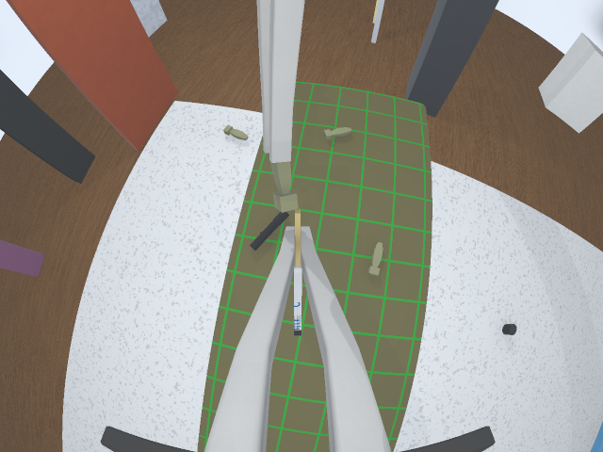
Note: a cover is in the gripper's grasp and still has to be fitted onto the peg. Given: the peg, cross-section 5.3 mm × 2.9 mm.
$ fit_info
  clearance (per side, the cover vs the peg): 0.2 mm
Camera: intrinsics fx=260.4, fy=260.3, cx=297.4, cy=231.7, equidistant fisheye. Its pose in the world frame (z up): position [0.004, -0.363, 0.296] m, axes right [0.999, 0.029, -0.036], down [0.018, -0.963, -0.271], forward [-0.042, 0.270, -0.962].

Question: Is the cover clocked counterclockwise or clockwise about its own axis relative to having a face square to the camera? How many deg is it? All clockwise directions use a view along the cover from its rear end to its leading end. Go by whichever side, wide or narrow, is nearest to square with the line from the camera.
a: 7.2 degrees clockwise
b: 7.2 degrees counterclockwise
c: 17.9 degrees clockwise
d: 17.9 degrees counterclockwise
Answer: d
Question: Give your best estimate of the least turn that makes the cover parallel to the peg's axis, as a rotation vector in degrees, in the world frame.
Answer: [0, 4, -5]
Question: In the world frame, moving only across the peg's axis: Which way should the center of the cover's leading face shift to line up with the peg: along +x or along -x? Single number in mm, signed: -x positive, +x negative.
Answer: -5.9
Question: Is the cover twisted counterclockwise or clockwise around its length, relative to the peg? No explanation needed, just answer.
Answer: counterclockwise
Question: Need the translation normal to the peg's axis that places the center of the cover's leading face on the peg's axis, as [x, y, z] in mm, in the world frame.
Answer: [5.9, 0.2, -0.3]
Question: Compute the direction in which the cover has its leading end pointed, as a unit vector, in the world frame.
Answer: [0.12, -0.77, -0.62]
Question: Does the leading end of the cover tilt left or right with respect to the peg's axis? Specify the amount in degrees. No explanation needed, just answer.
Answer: 6.7 degrees right
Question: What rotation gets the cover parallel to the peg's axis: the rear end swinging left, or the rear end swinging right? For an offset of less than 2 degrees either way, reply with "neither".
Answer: right
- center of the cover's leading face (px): (286, 208)
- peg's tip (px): (297, 211)
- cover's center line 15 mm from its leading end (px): (282, 180)
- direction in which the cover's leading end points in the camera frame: [0.12, 0.91, 0.39]
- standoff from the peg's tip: 1.9 mm
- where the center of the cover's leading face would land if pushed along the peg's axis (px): (286, 211)
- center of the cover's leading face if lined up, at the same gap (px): (297, 208)
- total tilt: 6.8 degrees
